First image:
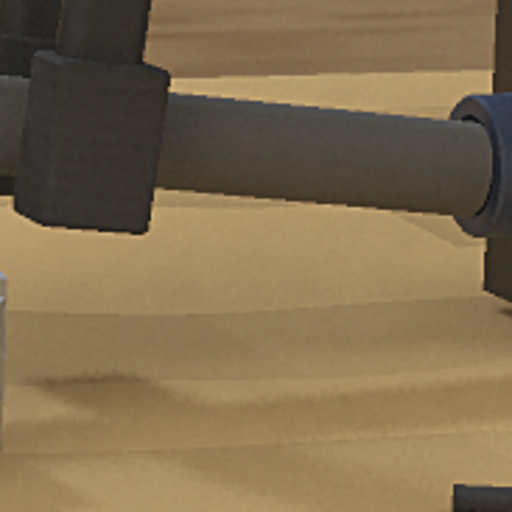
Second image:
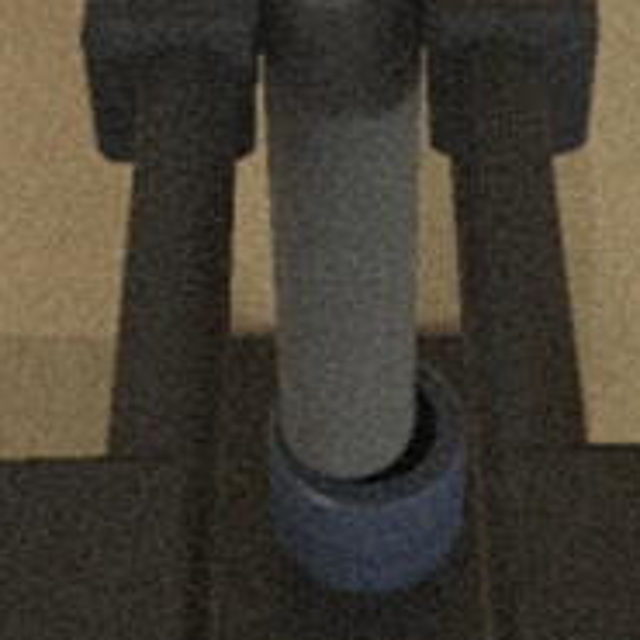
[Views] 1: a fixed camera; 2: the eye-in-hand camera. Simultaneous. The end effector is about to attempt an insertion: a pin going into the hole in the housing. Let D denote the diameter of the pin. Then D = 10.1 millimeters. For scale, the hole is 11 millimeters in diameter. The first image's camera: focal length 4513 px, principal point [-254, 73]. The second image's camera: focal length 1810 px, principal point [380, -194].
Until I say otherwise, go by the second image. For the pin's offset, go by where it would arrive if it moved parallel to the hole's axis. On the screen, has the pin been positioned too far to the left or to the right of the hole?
It has been positioned too far to the left.
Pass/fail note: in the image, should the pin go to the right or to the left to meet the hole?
To the right
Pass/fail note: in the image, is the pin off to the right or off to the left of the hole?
Off to the left
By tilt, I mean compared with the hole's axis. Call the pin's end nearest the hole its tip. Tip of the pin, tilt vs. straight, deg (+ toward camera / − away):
-7°
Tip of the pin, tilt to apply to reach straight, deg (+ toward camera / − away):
7°
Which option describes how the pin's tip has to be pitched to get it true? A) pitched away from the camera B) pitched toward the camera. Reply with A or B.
B
